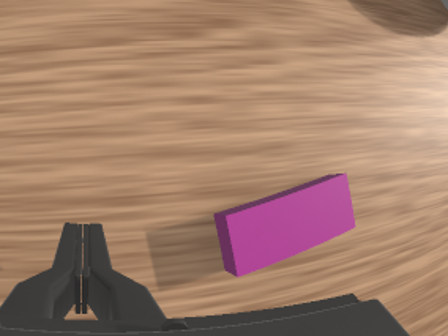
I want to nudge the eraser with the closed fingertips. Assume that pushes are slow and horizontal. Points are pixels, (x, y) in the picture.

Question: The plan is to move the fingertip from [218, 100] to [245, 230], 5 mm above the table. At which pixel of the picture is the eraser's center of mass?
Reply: [289, 221]

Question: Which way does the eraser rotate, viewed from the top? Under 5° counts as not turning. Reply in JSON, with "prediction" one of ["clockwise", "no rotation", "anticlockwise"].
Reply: {"prediction": "anticlockwise"}
